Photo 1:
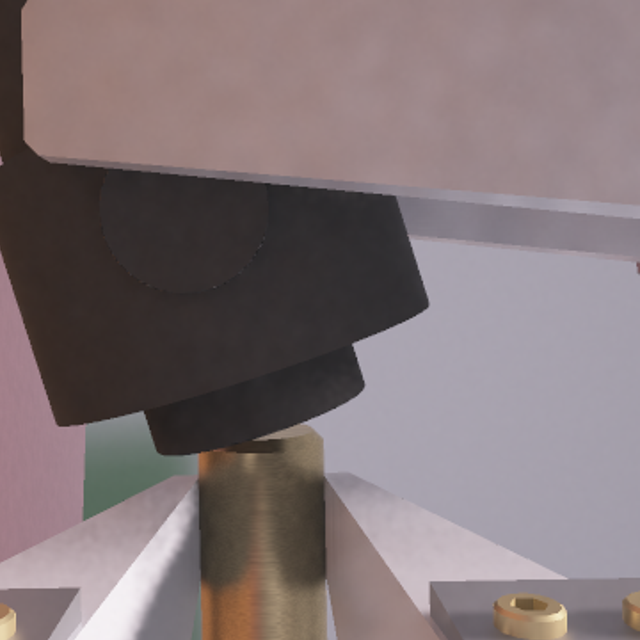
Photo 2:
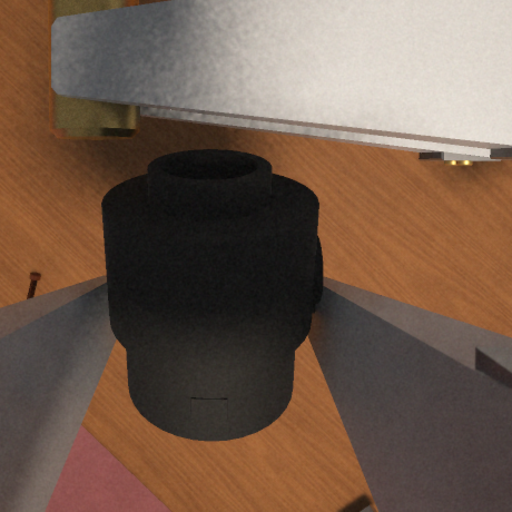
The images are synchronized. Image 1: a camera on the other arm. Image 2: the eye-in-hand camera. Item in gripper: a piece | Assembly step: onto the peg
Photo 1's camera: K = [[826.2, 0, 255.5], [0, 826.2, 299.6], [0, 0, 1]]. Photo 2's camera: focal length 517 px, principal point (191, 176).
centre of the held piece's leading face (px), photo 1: (261, 417)
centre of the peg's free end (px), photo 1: (260, 429)
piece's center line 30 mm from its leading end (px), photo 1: (201, 229)
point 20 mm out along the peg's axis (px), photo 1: (258, 324)
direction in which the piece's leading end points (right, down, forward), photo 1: [0.30, 0.95, 0.02]
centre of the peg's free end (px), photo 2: (95, 138)
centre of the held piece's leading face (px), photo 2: (209, 164)
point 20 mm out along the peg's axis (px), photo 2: (96, 212)
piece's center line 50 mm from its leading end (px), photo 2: (210, 327)
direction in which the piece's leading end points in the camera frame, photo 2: [-0.01, -0.95, -0.31]
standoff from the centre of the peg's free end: 7 mm
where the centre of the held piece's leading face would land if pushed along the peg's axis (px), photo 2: (209, 137)
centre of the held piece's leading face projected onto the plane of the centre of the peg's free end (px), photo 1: (262, 465)
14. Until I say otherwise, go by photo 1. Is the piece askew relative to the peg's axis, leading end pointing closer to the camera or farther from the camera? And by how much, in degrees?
0°
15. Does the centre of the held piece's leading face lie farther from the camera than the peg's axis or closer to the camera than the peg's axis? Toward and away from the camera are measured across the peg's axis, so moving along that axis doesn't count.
closer
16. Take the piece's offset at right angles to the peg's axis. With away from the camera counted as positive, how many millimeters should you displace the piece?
30 mm
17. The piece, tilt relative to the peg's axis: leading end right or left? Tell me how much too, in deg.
right, 16°
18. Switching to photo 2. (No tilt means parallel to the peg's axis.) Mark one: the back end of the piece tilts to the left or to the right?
right
